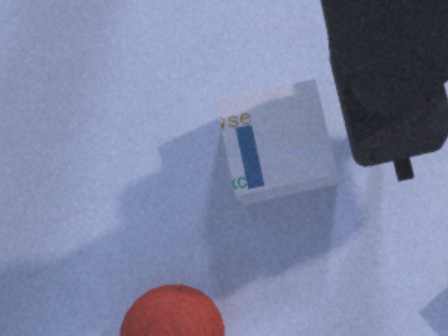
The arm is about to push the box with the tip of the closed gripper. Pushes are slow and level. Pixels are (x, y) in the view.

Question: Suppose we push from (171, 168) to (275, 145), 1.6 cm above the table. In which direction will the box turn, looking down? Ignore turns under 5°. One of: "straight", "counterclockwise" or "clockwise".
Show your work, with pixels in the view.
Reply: In the view, it goes mostly right.
The center of mass is at (278, 143).
The push's line passes through the center of mass.
Pushing right, through the center of mass, slides it with almost no turn.
Answer: straight
